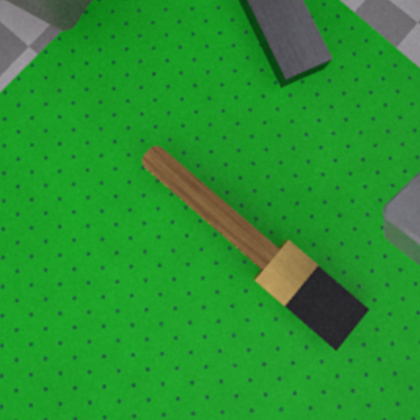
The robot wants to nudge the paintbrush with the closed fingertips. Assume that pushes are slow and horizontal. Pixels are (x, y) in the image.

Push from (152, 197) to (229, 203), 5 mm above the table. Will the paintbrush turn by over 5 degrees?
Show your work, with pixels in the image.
In the image, it goes mostly right.
The center of mass is at (262, 252).
The push's line passes above the center of mass.
Pushing right, above the center of mass, turns it clockwise.
Answer: Yes.
